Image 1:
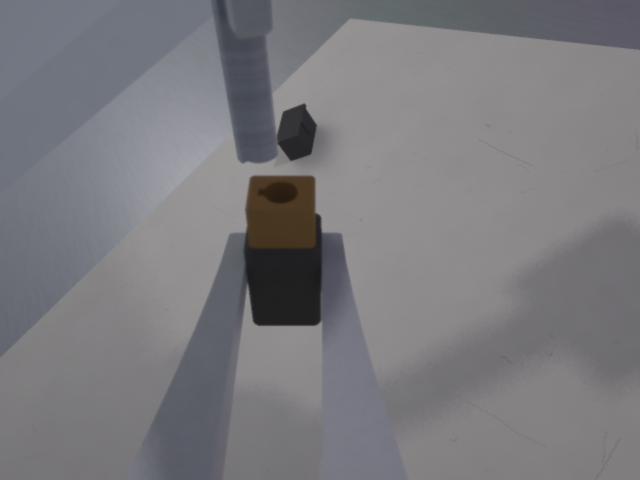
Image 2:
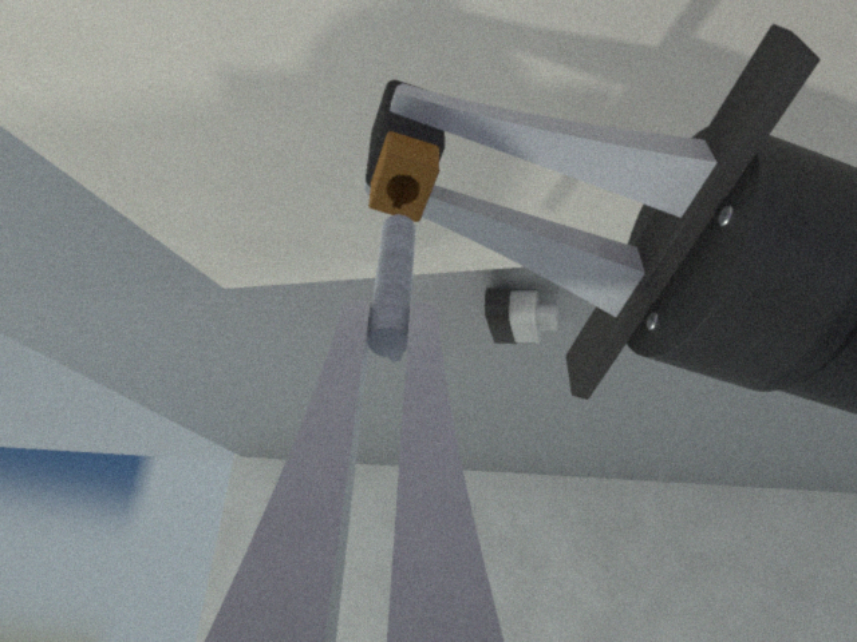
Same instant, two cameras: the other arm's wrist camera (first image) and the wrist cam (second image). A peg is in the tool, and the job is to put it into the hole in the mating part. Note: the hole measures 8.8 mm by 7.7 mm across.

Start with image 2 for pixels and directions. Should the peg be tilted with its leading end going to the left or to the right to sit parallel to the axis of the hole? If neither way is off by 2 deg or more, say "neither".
neither
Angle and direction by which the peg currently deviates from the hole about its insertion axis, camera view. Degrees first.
37° counterclockwise
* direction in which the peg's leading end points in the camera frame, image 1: [0.04, 0.73, 0.68]
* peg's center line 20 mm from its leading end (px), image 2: [393, 286]
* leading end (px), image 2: [398, 229]
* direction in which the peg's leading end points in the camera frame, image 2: [0.02, -0.66, 0.75]
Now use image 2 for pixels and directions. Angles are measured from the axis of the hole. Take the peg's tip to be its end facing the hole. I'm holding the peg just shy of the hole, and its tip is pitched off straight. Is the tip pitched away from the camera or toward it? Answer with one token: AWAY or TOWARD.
TOWARD
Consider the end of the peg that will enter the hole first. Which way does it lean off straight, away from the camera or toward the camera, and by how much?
Toward the camera, 2°
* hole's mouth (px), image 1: [281, 191]
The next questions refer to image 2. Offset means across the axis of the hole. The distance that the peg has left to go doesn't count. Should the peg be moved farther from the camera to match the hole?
No
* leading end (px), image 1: [260, 152]
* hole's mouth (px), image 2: [403, 189]
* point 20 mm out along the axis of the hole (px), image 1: [276, 112]
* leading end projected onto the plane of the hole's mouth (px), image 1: [264, 193]
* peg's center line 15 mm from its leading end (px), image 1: [251, 86]
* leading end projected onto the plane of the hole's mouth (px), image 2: [400, 203]
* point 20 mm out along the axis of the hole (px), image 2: [401, 238]
